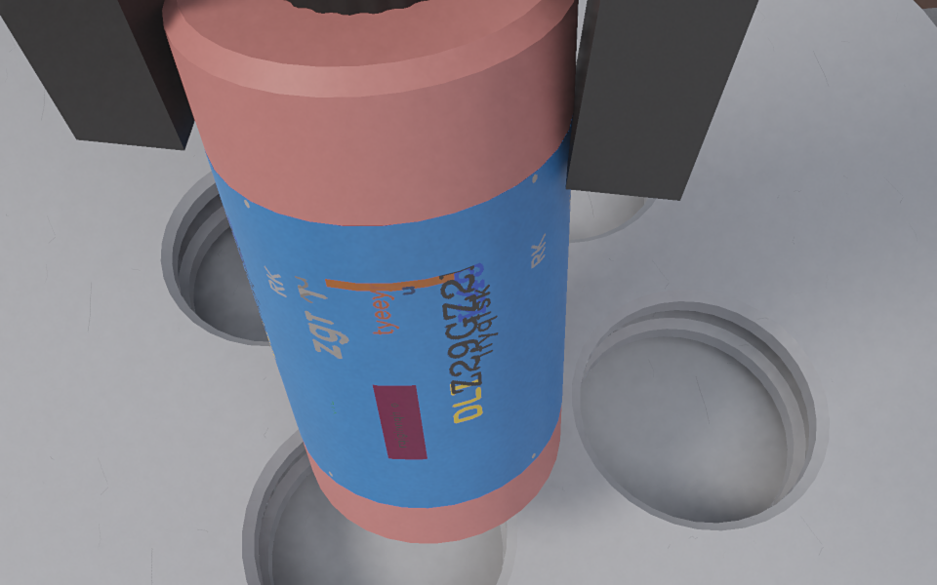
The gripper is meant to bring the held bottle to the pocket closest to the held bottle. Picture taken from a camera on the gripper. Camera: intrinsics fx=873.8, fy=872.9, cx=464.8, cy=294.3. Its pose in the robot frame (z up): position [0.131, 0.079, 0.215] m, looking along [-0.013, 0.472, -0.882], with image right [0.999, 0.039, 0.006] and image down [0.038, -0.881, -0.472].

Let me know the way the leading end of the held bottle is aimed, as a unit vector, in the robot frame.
[0.07, -0.26, -0.96]

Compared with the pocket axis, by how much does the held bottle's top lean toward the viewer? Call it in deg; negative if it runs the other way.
-16

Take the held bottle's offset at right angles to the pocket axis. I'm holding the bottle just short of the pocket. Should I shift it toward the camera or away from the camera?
I should shift it toward the camera.

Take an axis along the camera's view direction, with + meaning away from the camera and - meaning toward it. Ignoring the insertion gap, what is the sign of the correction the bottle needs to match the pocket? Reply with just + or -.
-

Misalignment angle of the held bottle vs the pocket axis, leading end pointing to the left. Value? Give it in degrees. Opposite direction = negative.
0

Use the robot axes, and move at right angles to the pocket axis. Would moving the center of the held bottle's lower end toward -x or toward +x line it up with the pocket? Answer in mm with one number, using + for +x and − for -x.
-11

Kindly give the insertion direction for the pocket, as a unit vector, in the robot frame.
[0.00, 0.00, -1.00]

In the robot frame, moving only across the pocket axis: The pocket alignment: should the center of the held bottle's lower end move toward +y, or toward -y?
-y

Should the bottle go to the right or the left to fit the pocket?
It should go to the left.

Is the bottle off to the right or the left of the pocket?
It's off to the right.

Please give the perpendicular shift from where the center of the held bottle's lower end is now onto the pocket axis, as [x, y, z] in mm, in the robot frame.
[-10.7, -12.7, 0.0]

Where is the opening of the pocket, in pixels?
(380, 527)

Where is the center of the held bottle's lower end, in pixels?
(435, 434)

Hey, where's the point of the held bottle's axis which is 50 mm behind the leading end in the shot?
(407, 234)

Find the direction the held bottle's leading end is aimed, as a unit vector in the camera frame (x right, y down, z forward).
[0.06, 0.69, 0.73]

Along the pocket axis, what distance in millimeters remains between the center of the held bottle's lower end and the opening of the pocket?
Hard to tell when looking along the axis: roughly 7 to 26 mm. A side view would help.

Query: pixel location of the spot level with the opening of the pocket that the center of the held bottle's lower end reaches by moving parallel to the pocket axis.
(437, 467)

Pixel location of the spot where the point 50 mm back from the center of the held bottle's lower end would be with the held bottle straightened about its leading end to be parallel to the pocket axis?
(426, 310)
